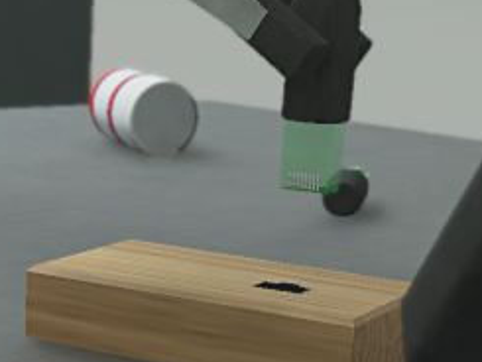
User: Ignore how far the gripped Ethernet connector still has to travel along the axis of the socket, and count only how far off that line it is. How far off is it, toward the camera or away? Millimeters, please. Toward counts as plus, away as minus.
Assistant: -4 mm
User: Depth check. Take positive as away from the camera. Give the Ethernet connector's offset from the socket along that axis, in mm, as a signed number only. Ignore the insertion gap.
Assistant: +4
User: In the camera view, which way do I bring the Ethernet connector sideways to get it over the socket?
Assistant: To the left
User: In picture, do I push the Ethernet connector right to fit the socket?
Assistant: No
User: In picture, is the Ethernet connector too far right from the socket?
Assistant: Yes
